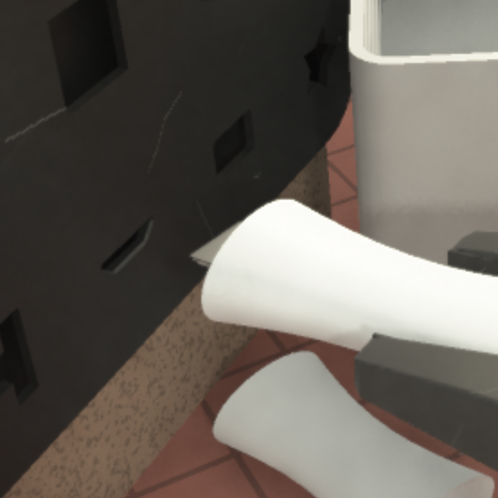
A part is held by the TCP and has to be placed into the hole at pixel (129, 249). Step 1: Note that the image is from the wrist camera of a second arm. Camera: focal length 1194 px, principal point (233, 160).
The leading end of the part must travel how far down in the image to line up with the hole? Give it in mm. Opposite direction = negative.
4.3
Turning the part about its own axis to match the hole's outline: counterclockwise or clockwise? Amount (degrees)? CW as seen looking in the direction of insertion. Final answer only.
counterclockwise, 11°
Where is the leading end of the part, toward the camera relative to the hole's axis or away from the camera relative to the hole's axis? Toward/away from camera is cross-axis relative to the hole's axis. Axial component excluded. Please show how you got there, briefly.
Tip at (215, 245), hole at (129, 249)
Gap along the axis ≈ 22.4 mm
Pushed straight in, it lands at (95, 212)
Its miss has a component of 42.4 px toward the camera
Scale that way ≈ 3.4 px/mm
Offset = 42.4 / 3.4 = 12.5 mm
Final answer: toward
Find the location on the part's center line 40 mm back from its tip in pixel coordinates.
(464, 328)
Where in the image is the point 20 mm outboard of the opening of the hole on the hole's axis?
(230, 278)
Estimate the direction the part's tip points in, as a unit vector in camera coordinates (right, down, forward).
[-0.84, -0.24, 0.49]
